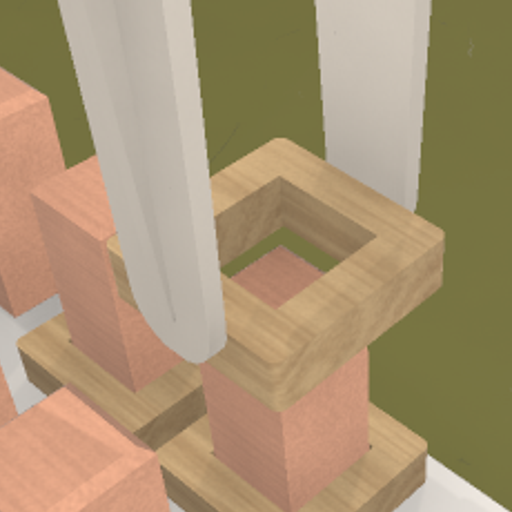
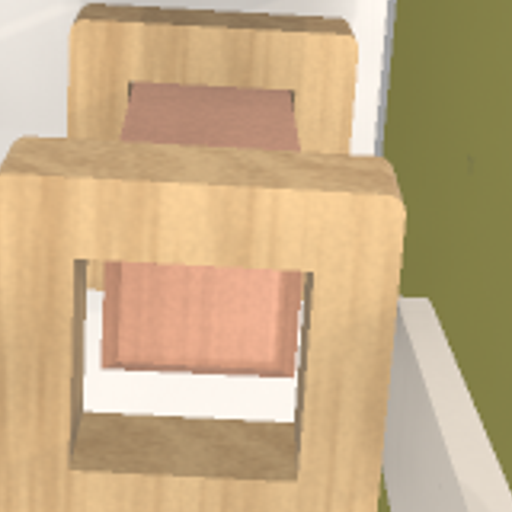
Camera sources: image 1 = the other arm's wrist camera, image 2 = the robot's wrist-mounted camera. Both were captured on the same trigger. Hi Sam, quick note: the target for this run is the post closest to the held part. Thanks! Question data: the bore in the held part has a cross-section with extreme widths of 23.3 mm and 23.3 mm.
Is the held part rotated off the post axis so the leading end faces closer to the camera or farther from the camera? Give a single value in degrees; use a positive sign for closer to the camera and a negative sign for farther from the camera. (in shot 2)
1

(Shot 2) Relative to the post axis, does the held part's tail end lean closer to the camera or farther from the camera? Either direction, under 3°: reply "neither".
neither

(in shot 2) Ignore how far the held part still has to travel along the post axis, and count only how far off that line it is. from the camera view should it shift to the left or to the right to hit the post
to the right

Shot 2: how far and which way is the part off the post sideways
0.8 mm left

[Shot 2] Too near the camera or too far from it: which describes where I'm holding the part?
Too far from it.
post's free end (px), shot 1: (277, 293)
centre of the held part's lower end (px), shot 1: (282, 289)
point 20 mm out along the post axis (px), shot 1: (269, 202)
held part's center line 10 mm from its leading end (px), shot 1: (278, 245)
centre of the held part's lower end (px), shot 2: (193, 320)
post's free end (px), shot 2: (202, 291)
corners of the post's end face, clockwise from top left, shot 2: (123, 209), (290, 218), (279, 369), (117, 362)
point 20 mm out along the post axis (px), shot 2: (199, 378)
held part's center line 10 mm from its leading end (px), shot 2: (189, 365)
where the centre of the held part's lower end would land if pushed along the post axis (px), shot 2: (194, 309)
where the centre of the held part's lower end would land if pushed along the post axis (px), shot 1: (283, 301)

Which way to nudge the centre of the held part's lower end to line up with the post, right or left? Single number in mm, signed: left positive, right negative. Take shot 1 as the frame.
0.8
